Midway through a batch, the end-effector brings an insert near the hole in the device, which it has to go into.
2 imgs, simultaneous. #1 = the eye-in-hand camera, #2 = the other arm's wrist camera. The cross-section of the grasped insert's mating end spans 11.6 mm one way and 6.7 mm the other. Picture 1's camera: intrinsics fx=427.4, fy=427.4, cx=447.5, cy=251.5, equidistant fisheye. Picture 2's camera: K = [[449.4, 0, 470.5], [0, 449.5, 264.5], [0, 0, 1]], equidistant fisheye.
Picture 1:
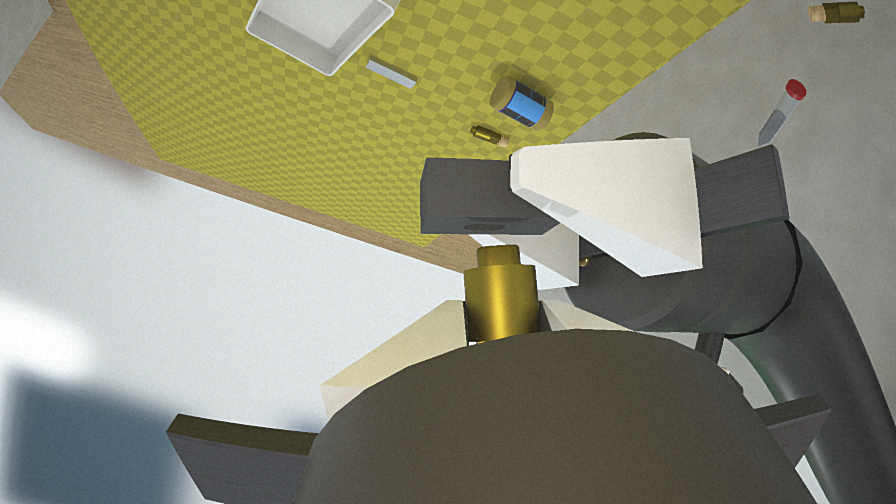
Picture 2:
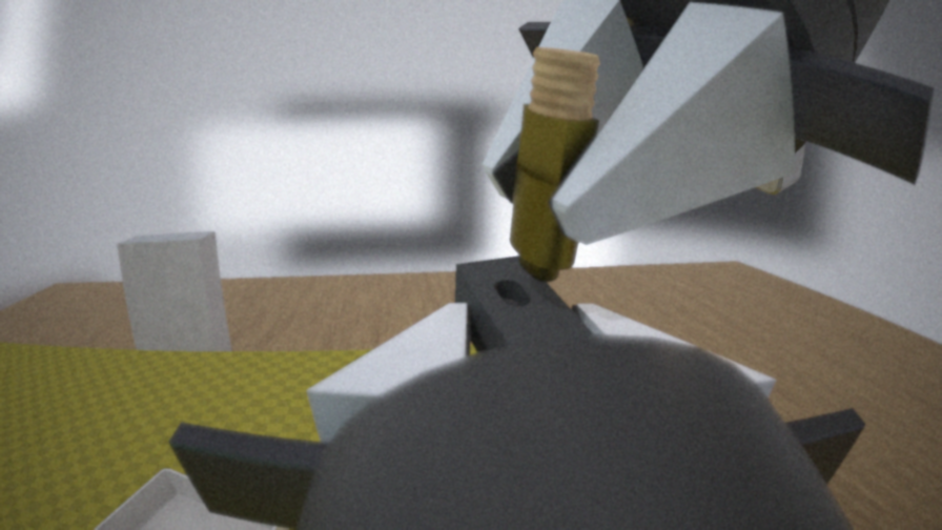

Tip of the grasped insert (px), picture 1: [497, 247]
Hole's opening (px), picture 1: [484, 227]
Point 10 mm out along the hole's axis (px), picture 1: [486, 262]
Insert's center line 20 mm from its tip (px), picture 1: [503, 322]
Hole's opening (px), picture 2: [512, 292]
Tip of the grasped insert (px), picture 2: [538, 269]
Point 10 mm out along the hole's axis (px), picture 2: [515, 256]
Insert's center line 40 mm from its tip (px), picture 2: [561, 99]
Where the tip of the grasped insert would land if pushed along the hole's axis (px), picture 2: [535, 293]
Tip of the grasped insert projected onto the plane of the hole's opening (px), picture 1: [496, 222]

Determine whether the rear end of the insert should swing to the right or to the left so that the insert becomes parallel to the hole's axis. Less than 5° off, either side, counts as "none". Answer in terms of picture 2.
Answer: none

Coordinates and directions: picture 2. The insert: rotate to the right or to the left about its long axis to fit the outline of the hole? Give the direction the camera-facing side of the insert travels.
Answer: Left

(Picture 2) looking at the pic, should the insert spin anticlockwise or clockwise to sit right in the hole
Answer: clockwise

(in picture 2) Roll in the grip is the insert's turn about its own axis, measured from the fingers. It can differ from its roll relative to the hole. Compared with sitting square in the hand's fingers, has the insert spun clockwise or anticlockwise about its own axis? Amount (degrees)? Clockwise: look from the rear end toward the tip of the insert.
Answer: Clockwise, 1°

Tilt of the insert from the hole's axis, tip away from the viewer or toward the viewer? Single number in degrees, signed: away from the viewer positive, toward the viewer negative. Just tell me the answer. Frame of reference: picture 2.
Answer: 2

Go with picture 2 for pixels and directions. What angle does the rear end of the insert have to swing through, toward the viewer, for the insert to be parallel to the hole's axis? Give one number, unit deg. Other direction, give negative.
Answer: -2

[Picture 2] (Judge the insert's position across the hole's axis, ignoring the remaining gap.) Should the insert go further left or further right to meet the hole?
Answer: left

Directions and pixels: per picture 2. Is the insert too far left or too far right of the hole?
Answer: right
